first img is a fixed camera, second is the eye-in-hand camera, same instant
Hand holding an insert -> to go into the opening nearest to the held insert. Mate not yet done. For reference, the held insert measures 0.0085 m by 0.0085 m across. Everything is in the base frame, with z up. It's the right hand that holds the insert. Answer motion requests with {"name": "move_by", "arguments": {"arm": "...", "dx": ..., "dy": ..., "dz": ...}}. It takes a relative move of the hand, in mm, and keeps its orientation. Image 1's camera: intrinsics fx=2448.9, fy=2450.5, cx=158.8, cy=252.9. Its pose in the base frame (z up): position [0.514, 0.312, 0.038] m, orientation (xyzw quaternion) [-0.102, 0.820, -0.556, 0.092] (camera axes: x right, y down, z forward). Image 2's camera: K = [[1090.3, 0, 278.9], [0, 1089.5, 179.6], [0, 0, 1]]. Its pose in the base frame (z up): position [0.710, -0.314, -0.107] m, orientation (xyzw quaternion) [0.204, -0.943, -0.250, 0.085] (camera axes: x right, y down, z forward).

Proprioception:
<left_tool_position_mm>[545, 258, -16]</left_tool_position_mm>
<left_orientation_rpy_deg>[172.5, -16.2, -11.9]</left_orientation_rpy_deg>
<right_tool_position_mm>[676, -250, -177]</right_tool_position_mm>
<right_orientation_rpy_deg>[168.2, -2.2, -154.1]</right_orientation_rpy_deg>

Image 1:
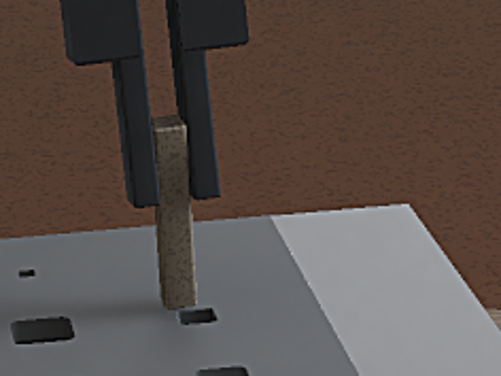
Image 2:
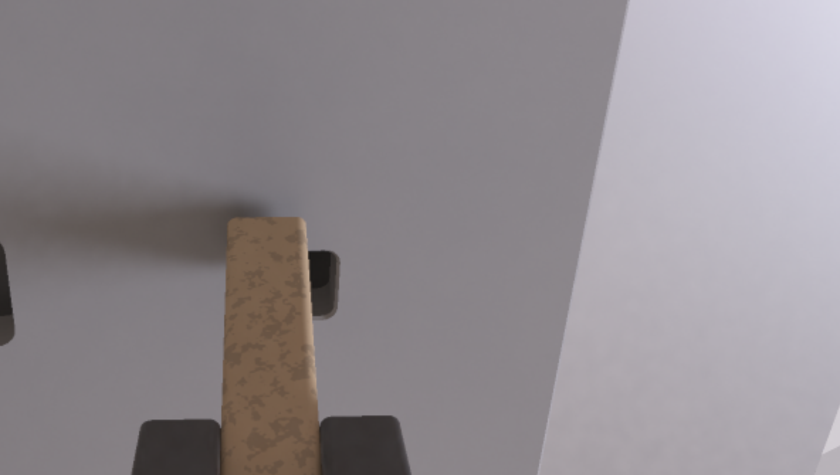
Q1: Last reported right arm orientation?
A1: [168.2, -2.2, -154.1]
